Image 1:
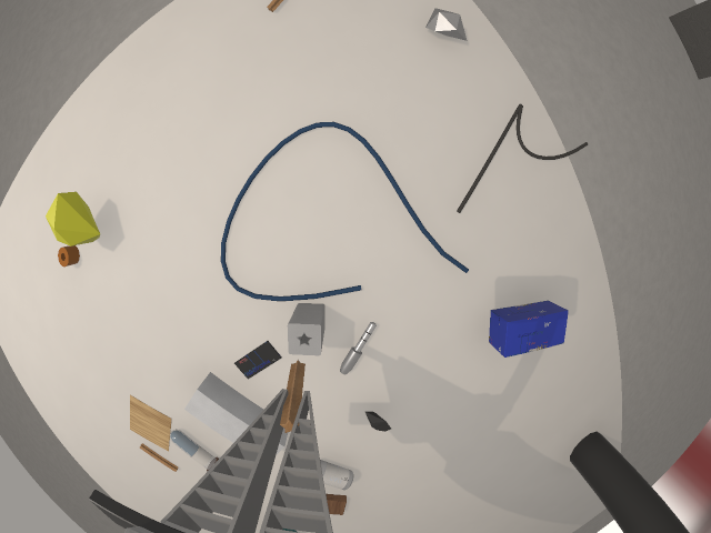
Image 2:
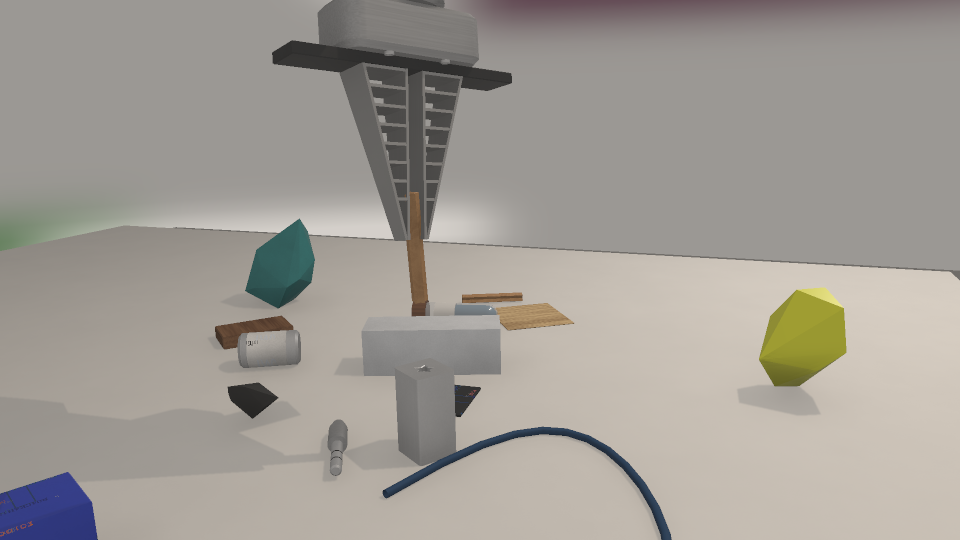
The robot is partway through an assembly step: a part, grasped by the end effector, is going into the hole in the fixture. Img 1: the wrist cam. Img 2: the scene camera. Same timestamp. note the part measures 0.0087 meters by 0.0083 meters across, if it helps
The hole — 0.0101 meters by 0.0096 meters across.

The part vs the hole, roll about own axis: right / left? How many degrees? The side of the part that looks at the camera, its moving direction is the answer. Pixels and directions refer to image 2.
Right, 3°
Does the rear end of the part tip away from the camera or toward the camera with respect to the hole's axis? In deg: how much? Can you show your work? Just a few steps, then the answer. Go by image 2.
If it were straight, the part would be seen about 74° from end-on
It's seen about 72° from end-on
Its rear end leans 74 - 72 = 2° toward the camera, so its tip points away from the camera
Answer: Toward, 2°
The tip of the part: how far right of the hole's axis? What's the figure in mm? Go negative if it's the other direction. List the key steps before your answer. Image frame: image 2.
Tip at (420, 301), hole at (424, 368)
Gap along the axis ≈ 38.3 mm
Pushed straight in, it lands at (422, 369)
Its miss has a component of 1.6 px left
Scale that way ≈ 1.83 px/mm
Offset = 1.6 / 1.83 = 0.9 mm
Answer: -0.9
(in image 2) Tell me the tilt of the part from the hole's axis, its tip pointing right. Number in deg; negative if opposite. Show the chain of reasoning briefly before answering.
Tip at (420, 301)
50 mm back along its center line: (411, 209)
If it were straight, that would be at (416, 208)
The difference has a component of 5.0 px left
At about 1.94 px/mm, that's 5.0 / 1.94 = 2.6 mm
Its rear end leans asin(2.6 / 50) = 3° that way, so its tip points right
Answer: 3
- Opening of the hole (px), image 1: (304, 339)
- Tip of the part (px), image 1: (298, 365)
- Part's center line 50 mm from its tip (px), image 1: (291, 415)
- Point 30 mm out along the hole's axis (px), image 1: (298, 359)
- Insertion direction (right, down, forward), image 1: [-0.04, -0.18, 0.98]
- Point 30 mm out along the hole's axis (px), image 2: (422, 316)
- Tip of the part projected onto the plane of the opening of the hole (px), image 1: (305, 340)
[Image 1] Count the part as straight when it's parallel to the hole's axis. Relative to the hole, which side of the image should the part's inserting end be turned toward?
Right
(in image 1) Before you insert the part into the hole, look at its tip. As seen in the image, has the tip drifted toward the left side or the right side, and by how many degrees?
The left side, 3 degrees
